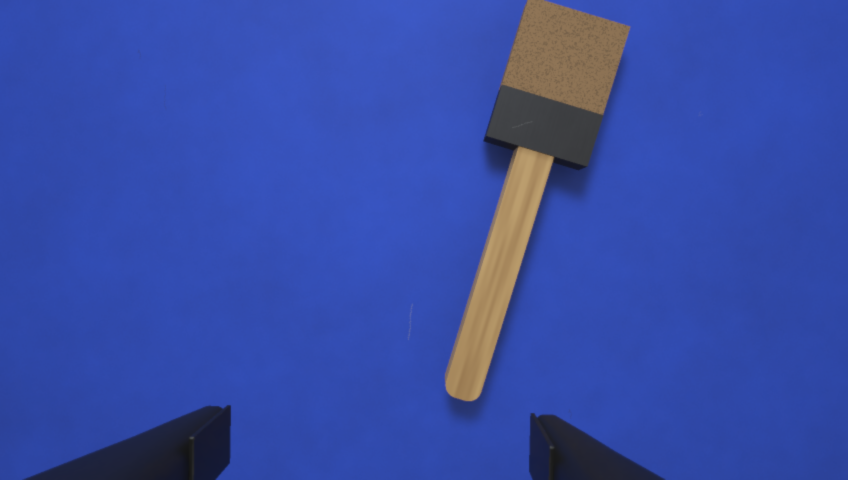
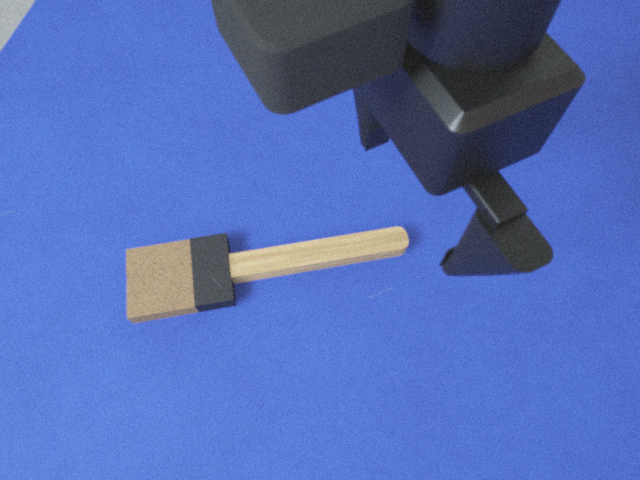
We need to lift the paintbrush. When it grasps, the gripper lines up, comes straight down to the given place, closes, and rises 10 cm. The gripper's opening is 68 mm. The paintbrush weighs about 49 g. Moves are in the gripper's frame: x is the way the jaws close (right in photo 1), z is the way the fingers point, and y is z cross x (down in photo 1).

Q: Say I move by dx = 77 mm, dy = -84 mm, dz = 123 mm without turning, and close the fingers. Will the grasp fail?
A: No.

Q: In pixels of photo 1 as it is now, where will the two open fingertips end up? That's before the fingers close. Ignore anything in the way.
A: (496, 160) and (632, 163)

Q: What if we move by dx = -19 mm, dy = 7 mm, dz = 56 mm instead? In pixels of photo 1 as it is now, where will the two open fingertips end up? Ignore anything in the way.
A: (248, 379) and (439, 384)
